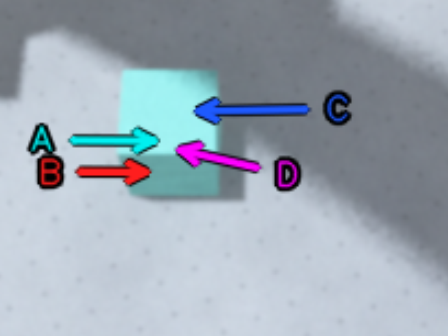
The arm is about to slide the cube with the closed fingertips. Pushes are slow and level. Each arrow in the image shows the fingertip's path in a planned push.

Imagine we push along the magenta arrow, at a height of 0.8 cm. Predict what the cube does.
It slides along with almost no turn.
